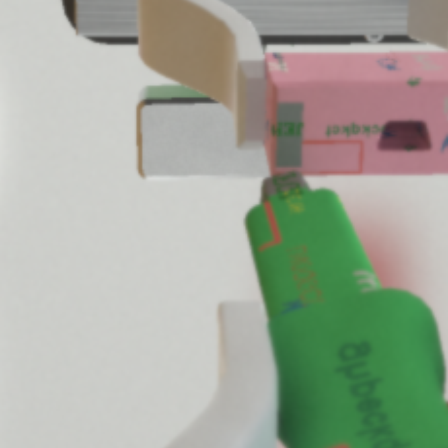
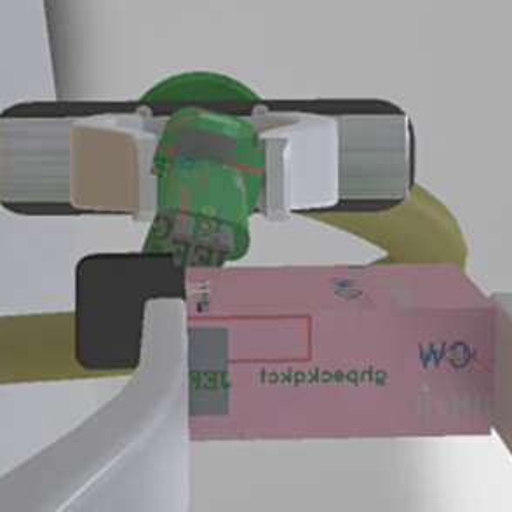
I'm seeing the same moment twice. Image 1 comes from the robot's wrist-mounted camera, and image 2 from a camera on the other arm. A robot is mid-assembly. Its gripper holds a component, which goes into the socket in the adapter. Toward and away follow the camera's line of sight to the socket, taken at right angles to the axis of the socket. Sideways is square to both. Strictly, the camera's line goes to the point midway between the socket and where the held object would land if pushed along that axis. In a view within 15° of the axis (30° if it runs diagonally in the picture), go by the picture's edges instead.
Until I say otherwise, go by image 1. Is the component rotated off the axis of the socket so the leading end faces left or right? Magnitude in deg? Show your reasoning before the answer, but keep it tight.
Leading end at x=283, y=186
50 mm back along its center line: x=348, y=370
If it were straight, that would be at x=327, y=379
The difference has a component of 22.8 px right
At about 9.26 px/mm, that's 22.8 / 9.26 = 2.5 mm
Its rear end leans asin(2.5 / 50) = 3° that way, so its leading end points left
So: 3° left

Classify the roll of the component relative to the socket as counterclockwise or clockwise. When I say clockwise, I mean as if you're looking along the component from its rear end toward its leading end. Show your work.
Across its leading end, its midline runs from x=257, y=193 to x=309, y=180
Matched to the socket, that would run from x=256, y=187 to x=309, y=186
So it's rolled about 14° counterclockwise
So: counterclockwise

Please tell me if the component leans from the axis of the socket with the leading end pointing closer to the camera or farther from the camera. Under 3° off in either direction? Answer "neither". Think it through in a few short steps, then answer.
Leading end at x=283, y=186
50 mm back along its center line: x=348, y=370
If it were straight, that would be at x=327, y=379
The difference has a component of 1.2 px closer to the camera
At about 8.01 px/mm, that's 1.2 / 8.01 = 0.1 mm
Its rear end leans asin(0.1 / 50) = 0° that way
So: neither

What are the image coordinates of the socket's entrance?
x=404, y=136

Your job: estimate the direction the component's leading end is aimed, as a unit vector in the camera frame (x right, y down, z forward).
[-0.08, -0.27, 0.96]

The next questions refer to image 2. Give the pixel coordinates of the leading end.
x=199, y=255

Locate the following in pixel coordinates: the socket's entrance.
x=342, y=313

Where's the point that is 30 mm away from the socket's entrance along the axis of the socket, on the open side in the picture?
x=310, y=243

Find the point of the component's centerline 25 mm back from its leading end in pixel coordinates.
x=203, y=209

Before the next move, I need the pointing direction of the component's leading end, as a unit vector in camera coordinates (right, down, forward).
[-0.03, 0.12, -0.99]

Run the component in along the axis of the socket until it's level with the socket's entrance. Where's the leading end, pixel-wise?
x=199, y=260

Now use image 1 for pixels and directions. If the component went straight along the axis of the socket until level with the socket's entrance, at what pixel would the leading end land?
x=282, y=182
